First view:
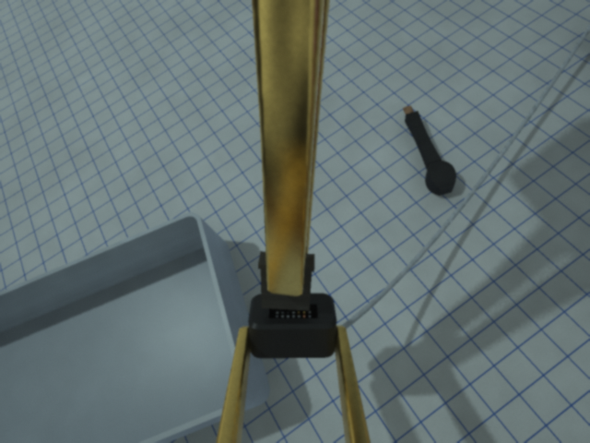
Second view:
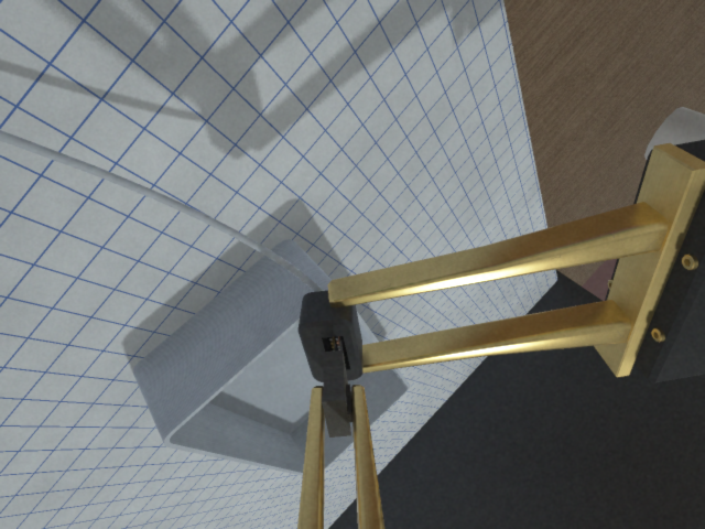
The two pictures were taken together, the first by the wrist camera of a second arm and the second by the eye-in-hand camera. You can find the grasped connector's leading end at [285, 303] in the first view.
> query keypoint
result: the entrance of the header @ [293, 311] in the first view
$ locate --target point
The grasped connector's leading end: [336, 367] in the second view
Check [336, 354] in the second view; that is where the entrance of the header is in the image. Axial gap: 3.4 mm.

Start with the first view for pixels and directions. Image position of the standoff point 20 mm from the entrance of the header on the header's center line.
[293, 266]
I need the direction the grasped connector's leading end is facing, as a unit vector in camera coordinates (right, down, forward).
[-0.03, 0.84, 0.54]
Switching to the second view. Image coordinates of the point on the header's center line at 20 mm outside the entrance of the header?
[334, 404]
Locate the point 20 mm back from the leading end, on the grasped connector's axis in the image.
[337, 418]
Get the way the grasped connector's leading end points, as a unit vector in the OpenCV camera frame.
[-0.05, -0.59, 0.81]
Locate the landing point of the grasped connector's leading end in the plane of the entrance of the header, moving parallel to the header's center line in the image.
[336, 359]
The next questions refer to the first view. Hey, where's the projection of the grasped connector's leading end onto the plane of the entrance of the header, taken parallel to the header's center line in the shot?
[286, 310]
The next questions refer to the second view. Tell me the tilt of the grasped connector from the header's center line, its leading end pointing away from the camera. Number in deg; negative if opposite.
2
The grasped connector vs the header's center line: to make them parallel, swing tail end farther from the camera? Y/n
Yes
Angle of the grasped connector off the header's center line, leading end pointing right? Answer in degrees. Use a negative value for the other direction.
-3
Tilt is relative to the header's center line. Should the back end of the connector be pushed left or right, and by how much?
Left, 3°
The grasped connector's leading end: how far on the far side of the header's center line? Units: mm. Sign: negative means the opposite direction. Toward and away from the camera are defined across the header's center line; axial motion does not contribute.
3
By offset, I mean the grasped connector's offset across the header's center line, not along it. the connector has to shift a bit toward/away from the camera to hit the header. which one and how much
toward, 3 mm
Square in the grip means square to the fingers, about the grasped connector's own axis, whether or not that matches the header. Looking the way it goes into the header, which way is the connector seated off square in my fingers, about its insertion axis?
Counterclockwise
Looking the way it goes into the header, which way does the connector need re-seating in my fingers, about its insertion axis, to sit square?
Clockwise
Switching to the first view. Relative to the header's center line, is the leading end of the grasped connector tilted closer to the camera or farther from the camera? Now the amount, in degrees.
Farther, 3 degrees
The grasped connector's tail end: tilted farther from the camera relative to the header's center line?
No
